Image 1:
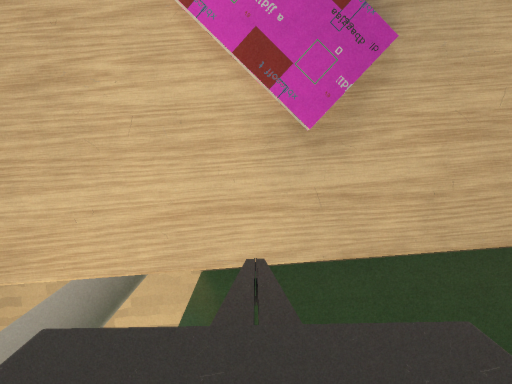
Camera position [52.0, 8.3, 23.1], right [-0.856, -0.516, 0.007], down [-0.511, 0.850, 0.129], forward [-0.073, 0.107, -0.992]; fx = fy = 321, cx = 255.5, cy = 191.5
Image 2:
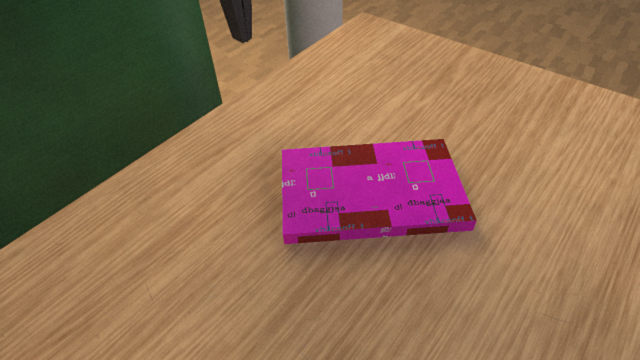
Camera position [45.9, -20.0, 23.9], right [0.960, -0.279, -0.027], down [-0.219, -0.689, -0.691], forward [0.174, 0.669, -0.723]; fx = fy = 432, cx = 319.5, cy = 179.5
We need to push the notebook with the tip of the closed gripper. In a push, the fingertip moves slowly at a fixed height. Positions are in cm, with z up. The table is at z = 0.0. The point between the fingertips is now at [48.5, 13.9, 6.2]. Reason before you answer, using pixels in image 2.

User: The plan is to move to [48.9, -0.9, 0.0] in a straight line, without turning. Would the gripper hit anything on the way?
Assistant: Path of the gripper's tip: [242, 39] to [295, 218]
Height above the table: 6.2 cm to 0.0 cm
After 13.2 cm, a finger hits the notebook at [291, 186].
Answer: Yes.
